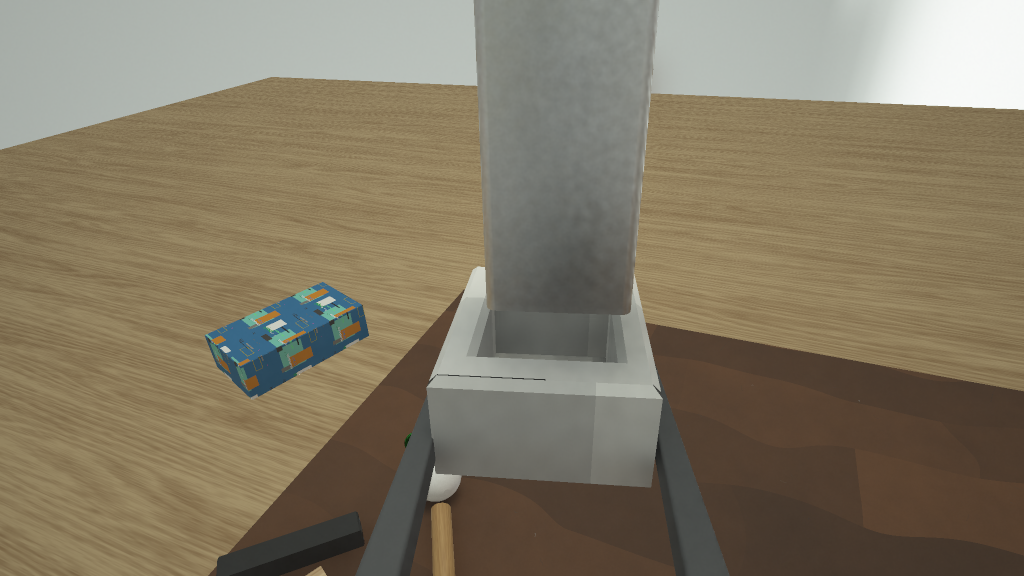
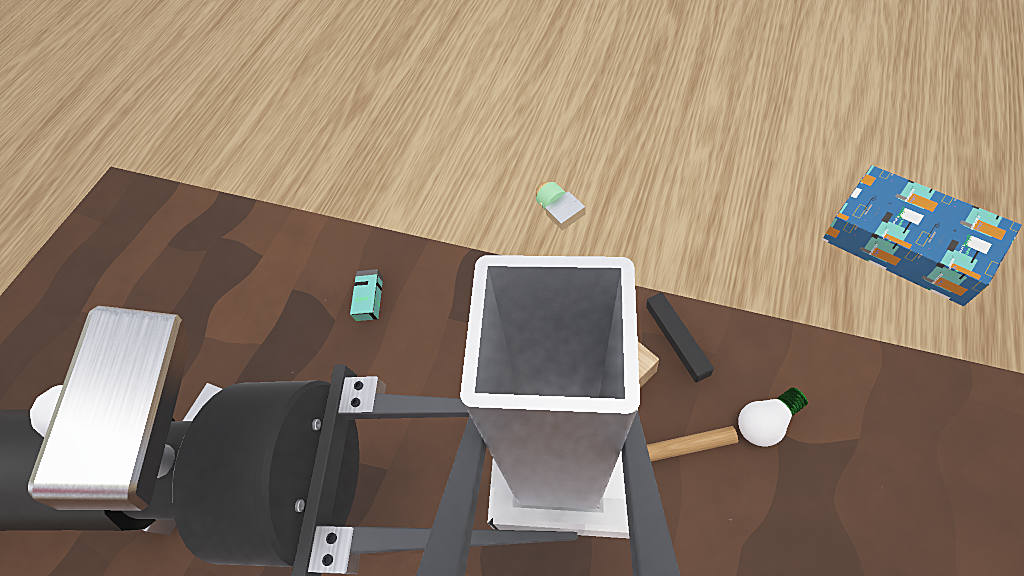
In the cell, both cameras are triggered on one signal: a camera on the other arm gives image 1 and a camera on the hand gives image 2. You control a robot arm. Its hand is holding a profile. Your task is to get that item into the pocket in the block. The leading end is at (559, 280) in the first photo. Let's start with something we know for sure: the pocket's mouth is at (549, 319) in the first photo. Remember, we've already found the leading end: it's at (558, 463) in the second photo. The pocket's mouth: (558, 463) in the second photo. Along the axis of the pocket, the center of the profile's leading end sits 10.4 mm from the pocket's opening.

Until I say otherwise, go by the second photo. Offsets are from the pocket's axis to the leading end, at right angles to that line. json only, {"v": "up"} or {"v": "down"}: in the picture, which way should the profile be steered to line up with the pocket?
{"v": "up"}

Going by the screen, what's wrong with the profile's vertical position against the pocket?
It's low

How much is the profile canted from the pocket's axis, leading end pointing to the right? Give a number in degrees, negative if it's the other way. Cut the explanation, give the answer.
1

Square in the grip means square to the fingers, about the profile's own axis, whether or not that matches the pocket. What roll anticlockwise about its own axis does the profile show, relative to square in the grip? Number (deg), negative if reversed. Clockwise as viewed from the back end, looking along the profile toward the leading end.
0
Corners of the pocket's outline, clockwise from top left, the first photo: (493, 289), (610, 292), (618, 358), (475, 352)
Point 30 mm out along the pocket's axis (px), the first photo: (551, 197)
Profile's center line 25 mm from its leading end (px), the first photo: (562, 173)
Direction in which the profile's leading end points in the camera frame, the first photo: [0.02, 0.89, 0.46]
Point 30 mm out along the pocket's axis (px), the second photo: (558, 445)
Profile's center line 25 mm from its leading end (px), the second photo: (557, 448)
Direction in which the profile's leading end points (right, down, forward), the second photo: [0.09, 0.47, 0.88]
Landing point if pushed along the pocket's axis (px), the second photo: (558, 469)
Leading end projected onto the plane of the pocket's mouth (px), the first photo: (558, 320)
